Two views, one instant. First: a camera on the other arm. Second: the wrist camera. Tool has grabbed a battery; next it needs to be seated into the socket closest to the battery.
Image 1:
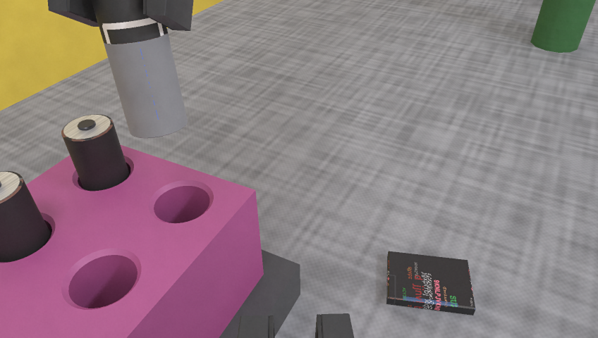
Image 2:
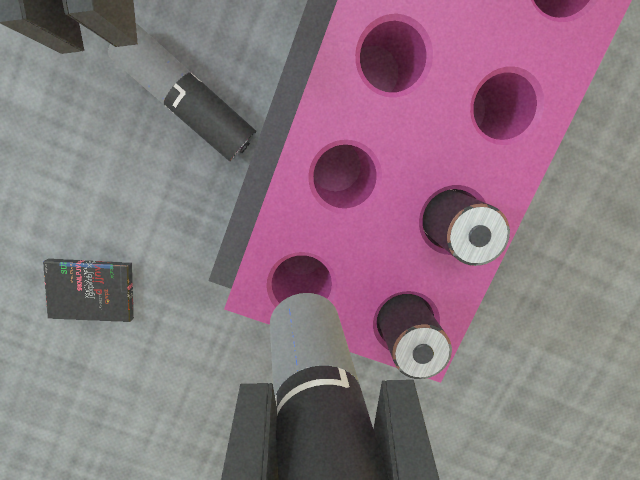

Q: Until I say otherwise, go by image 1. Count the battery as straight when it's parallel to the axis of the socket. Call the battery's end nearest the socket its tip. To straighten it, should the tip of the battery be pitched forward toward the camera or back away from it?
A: The tip should be pitched back away from the camera.
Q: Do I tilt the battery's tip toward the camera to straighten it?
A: No.
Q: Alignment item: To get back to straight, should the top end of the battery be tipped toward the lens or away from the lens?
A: The top end should be tipped 11° toward the lens.
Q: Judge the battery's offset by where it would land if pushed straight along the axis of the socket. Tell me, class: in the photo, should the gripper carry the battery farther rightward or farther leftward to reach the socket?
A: It should carry it farther rightward.
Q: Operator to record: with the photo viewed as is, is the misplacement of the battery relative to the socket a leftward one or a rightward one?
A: Leftward
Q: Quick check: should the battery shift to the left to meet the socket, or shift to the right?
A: It should shift to the right.
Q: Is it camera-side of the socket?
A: Yes.
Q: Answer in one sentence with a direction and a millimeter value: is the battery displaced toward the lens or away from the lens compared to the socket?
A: It is displaced 1.3 mm toward the lens.
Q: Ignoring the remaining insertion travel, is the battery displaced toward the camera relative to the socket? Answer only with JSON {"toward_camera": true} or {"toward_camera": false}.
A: {"toward_camera": true}
